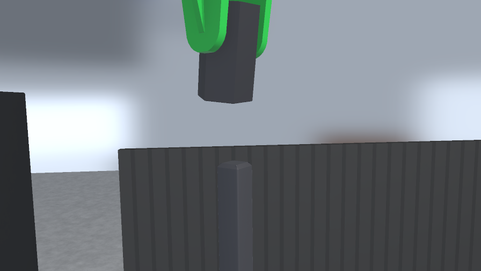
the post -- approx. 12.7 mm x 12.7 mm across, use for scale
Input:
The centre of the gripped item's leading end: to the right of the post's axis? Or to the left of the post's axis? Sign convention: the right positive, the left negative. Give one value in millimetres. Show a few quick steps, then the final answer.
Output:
Leading end at (224, 98), post at (234, 162)
Gap along the axis ≈ 31.4 mm
Pushed straight on, it lands at (225, 161)
Its miss has a component of 8.9 px to the left
Scale that way ≈ 2.01 px/mm
Offset = 8.9 / 2.01 = 4.4 mm
=> -4.4

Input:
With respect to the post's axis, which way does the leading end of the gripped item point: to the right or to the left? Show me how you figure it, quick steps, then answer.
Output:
Leading end at (224, 98)
30 mm back along its center line: (228, 35)
If it were straight, that would be at (223, 36)
The difference has a component of 4.9 px to the right
At about 2.1 px/mm, that's 4.9 / 2.1 = 2.3 mm
Its rear end leans asin(2.3 / 30) = 4° that way, so its leading end points to the left
=> left

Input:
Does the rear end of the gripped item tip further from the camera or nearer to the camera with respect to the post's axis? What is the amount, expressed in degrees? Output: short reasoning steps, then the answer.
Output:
If it were straight, the gripped item would be seen about 91° from end-on
It's seen about 80° from end-on
Its rear end leans 91 - 80 = 11° nearer to the camera, so its leading end points further from the camera
=> 11° nearer

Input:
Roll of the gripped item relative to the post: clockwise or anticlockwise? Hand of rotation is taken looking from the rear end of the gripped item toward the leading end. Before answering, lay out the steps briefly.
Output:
Across its leading end, its midline runs from (199, 95) to (250, 101)
Matched to the post, that would run from (204, 94) to (246, 102)
So it's rolled about 25° anticlockwise
=> anticlockwise
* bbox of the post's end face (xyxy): [219, 160, 249, 165]
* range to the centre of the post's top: 16.7 cm
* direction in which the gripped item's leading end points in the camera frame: [-0.07, 0.96, 0.27]
